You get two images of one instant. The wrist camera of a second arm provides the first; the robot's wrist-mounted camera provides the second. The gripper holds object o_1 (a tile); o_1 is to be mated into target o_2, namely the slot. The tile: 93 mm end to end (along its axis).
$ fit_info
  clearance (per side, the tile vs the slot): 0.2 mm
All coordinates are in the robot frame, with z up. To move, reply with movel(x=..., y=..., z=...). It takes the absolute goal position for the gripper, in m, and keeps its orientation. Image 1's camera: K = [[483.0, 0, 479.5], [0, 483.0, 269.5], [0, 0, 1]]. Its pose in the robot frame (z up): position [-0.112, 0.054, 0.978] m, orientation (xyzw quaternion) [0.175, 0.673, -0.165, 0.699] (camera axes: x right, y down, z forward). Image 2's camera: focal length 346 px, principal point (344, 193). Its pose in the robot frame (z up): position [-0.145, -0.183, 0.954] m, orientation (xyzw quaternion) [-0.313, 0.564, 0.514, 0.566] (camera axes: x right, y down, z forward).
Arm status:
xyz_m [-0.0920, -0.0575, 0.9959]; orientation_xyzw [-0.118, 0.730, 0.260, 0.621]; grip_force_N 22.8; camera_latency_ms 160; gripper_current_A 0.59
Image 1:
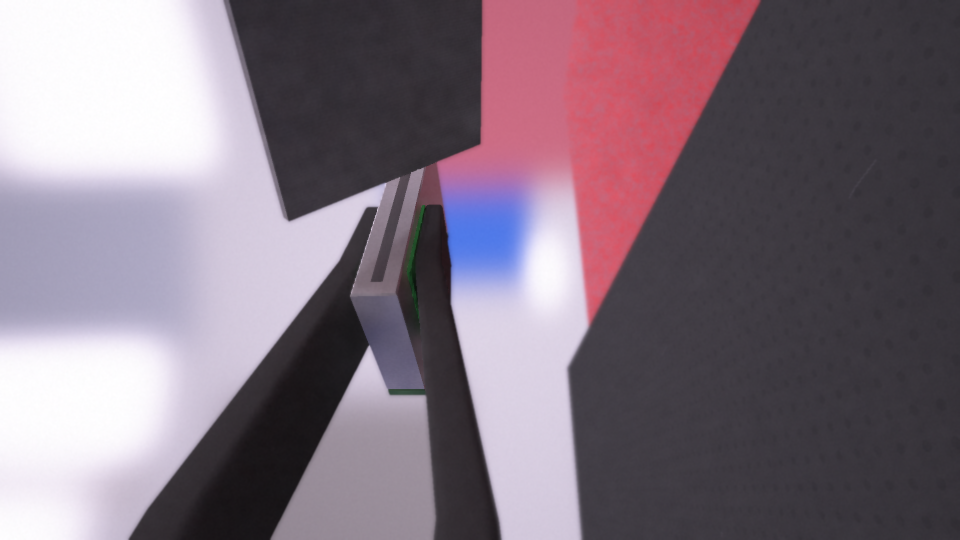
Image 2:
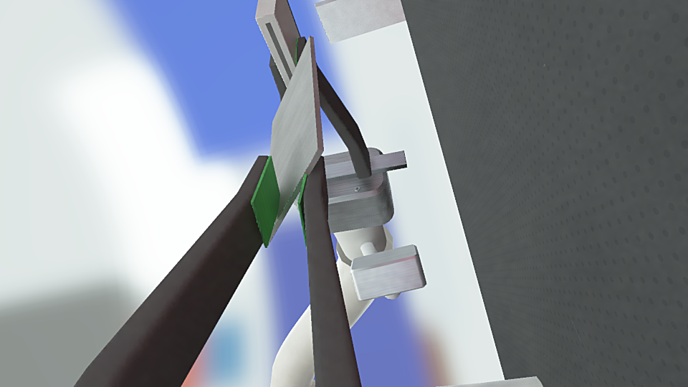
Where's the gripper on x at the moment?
-0.0920
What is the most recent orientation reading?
[-0.118, 0.730, 0.260, 0.621]
